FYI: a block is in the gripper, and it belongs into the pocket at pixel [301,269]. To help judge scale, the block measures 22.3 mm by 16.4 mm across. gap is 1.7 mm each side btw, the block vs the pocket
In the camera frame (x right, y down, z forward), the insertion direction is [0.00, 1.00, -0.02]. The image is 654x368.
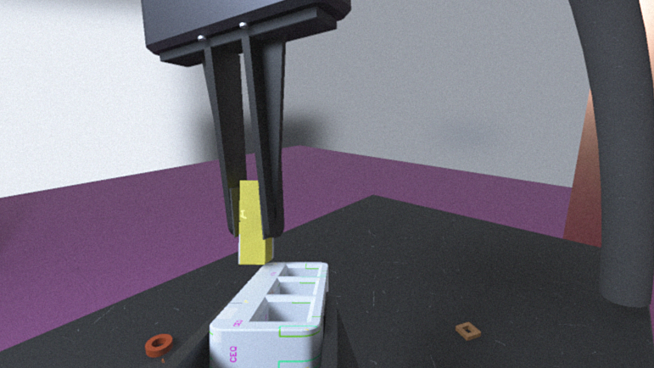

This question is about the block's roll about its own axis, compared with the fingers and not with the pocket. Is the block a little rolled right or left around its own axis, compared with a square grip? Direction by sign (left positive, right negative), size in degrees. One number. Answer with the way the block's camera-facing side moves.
-25
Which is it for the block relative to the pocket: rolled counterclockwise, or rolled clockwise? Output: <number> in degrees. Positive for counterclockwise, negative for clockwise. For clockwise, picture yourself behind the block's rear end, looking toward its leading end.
-3
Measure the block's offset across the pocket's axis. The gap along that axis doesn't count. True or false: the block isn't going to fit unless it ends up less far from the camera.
True
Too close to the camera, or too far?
Too far.
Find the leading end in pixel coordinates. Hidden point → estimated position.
[256, 261]
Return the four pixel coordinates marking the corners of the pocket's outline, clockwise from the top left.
[288, 264], [319, 264], [316, 275], [281, 275]
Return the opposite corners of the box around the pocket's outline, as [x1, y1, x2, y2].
[281, 264, 319, 275]
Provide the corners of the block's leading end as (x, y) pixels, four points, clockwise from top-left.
[238, 264], [249, 258], [273, 258], [264, 264]
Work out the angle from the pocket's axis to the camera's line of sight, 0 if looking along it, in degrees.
76
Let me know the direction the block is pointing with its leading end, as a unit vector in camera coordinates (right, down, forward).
[0.00, 1.00, -0.07]
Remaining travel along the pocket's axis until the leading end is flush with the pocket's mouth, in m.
0.0019 m
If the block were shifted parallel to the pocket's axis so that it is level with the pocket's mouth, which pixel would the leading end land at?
[256, 264]
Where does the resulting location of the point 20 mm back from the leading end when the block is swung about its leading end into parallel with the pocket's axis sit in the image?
[256, 230]
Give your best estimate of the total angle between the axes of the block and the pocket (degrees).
3
